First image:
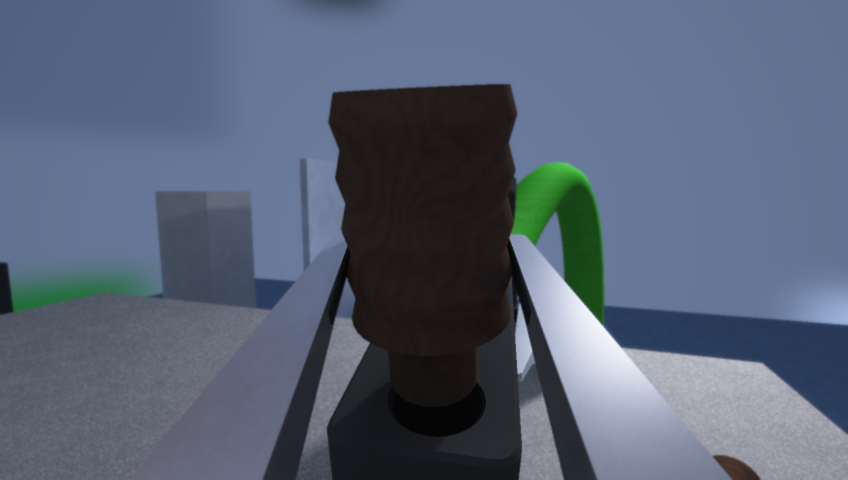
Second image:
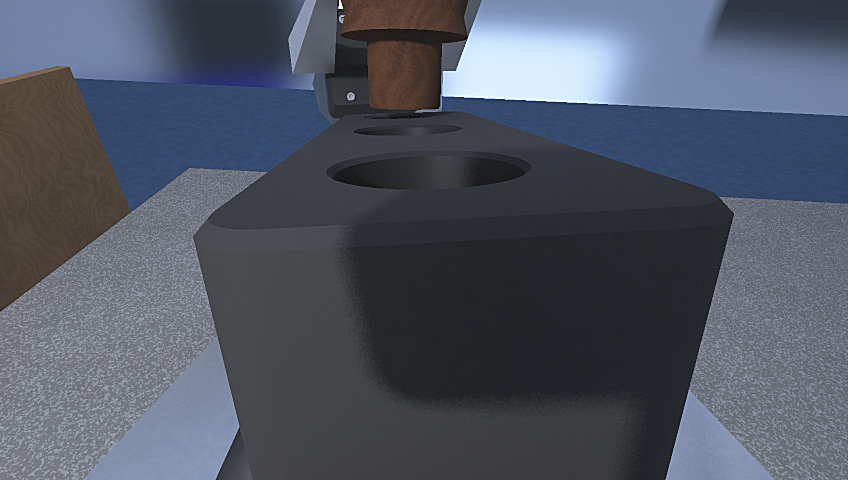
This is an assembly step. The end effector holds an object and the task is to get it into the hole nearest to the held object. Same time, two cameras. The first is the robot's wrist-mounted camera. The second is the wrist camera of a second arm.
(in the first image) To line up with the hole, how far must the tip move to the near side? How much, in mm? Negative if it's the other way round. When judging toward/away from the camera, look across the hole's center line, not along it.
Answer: 6.2
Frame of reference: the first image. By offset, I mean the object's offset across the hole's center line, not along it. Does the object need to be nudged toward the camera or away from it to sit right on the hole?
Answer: Toward it
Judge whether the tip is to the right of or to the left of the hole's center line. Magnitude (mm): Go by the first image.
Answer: Left, 0.9 mm
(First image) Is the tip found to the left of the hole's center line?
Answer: Yes
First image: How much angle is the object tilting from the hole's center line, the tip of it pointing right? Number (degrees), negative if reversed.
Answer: 2.4
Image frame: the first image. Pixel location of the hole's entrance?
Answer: (436, 397)
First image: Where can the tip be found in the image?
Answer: (434, 376)
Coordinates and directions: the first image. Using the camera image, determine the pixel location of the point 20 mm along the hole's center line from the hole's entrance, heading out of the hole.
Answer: (436, 347)
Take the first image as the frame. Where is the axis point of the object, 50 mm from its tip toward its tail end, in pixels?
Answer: (428, 243)
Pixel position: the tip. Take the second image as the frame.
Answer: (404, 108)
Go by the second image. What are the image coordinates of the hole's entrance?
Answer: (400, 115)
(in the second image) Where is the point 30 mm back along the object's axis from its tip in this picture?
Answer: (404, 30)
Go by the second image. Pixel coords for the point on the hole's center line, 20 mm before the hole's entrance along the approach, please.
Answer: (398, 67)
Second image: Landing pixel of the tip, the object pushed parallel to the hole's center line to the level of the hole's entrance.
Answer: (405, 116)
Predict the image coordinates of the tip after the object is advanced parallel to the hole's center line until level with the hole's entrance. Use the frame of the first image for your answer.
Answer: (434, 385)
